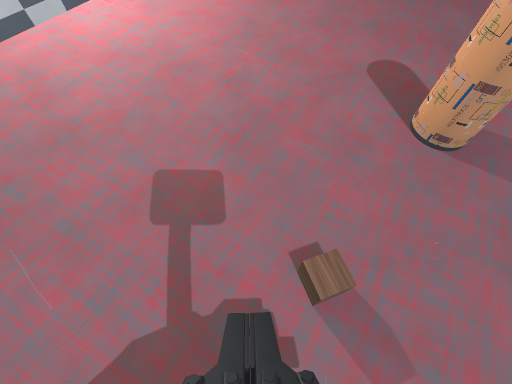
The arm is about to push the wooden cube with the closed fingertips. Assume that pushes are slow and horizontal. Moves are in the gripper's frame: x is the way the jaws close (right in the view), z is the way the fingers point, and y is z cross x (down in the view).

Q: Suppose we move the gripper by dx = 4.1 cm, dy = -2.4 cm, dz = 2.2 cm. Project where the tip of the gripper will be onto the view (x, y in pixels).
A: (312, 262)

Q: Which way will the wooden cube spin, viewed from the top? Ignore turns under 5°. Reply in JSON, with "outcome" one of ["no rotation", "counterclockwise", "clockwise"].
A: {"outcome": "clockwise"}
